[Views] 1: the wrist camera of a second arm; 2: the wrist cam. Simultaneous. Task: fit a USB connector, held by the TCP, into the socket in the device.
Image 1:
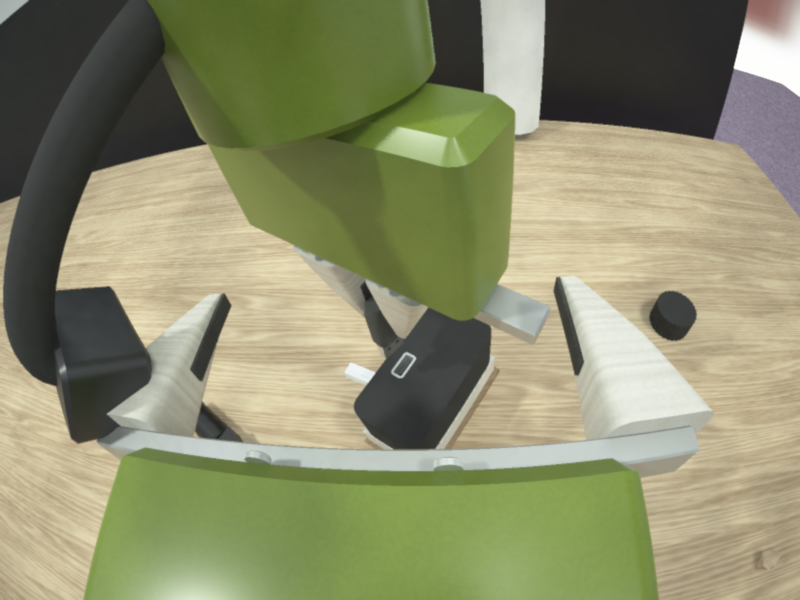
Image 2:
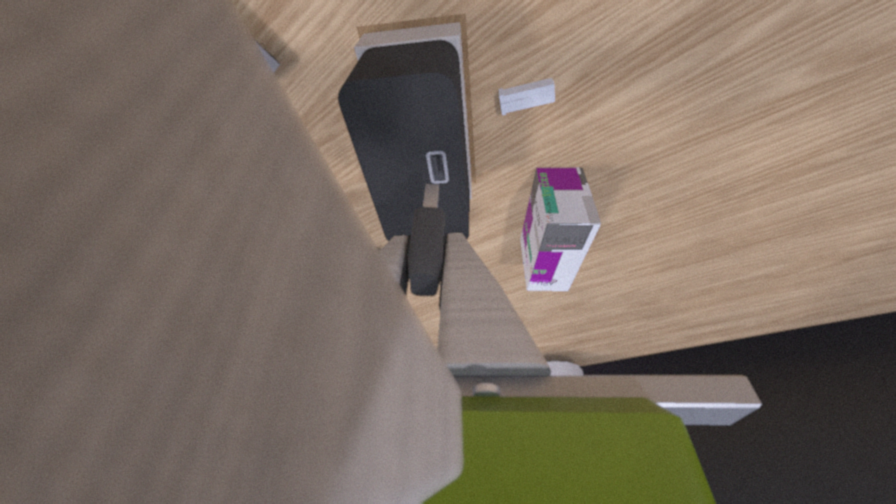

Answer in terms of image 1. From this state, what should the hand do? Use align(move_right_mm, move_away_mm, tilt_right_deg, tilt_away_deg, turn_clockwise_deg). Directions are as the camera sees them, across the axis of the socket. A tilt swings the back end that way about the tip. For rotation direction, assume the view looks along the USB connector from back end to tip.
align(3.0, 2.5, -2, -2, -9)
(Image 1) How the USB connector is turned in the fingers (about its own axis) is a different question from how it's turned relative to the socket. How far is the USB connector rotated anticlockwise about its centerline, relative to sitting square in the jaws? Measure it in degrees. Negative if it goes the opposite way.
-9.0
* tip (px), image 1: (391, 348)
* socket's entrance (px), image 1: (403, 365)
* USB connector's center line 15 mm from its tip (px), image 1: (386, 331)
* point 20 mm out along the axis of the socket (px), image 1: (397, 346)
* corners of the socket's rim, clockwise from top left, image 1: (406, 353), (414, 358), (400, 376), (392, 372)
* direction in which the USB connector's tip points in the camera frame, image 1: [0.13, 0.61, 0.78]
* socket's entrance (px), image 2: (437, 167)
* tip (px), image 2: (431, 197)
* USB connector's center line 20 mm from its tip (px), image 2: (428, 239)
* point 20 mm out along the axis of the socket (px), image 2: (434, 198)
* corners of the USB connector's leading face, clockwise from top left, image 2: (425, 183), (438, 184), (438, 210), (425, 209)
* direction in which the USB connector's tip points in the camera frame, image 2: [0.03, -0.76, 0.64]
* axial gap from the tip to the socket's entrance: 24 mm
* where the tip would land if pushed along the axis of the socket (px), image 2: (436, 159)
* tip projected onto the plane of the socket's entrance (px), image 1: (399, 370)
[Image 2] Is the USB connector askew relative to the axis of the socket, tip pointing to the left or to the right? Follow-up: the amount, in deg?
1.1° left
